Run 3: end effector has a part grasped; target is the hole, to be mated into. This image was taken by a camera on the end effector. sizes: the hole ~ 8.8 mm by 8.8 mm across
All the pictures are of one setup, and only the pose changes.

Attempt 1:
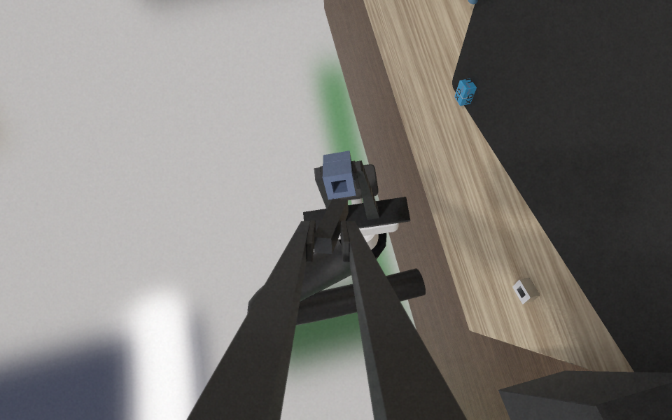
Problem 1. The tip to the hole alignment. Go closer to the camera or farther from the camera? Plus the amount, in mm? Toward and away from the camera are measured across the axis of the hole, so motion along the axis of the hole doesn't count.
7.2 mm farther

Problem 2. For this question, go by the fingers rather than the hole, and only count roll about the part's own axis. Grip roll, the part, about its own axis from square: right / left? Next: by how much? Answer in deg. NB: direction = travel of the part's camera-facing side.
4° left

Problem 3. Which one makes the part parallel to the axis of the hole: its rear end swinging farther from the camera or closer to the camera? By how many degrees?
13° farther

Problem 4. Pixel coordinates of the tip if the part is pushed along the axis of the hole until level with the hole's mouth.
(339, 177)

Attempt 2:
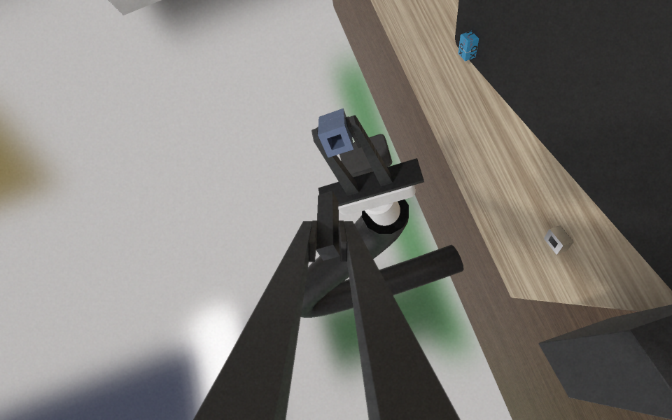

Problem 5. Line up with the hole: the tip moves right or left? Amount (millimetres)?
4.8 mm right

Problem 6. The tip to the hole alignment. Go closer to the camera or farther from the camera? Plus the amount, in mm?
5.3 mm closer

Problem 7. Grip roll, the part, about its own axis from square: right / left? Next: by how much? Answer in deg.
23° left

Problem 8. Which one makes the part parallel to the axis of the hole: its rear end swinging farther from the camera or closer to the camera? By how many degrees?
0°

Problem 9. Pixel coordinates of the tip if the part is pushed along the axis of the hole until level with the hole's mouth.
(328, 149)

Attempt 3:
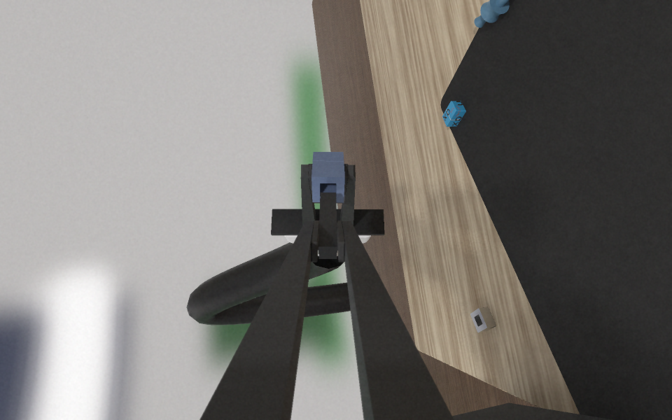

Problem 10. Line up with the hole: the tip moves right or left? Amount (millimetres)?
0.0 mm

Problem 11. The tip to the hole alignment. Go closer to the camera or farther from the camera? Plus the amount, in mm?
0.0 mm

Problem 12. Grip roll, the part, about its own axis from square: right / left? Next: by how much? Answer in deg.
0°

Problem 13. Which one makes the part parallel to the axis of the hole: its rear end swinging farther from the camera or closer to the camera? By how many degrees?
0°

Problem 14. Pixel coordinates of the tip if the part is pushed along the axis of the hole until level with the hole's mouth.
(328, 190)

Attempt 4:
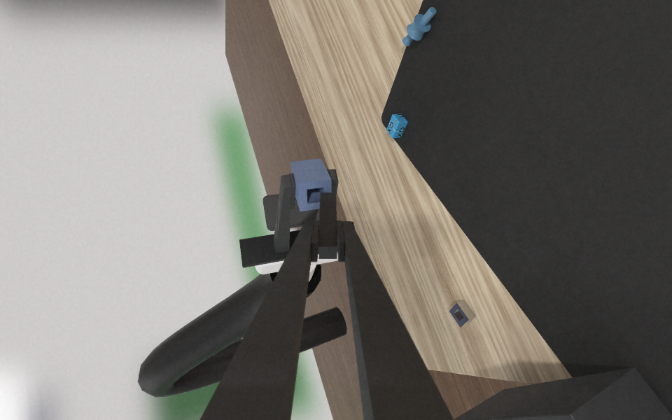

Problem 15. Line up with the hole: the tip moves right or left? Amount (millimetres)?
5.5 mm left

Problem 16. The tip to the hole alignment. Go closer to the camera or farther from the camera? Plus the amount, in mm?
2.7 mm closer

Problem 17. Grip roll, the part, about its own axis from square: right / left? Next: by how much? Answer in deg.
0°

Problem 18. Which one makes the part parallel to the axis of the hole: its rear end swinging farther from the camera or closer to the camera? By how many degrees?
2° closer

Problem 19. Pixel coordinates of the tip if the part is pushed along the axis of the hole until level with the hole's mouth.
(326, 195)

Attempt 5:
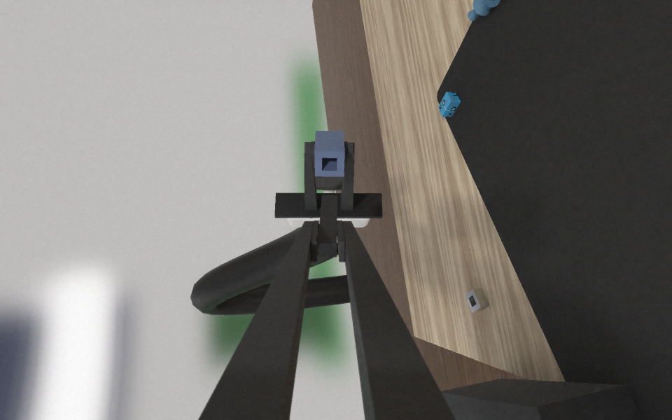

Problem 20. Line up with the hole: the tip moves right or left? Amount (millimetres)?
0.1 mm left

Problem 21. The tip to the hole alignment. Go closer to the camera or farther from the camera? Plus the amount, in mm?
3.4 mm closer

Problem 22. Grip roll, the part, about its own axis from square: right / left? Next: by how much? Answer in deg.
1° left

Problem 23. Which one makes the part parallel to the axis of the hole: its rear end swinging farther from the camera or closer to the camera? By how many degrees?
5° farther

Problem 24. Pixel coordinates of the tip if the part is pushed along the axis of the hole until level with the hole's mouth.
(329, 169)
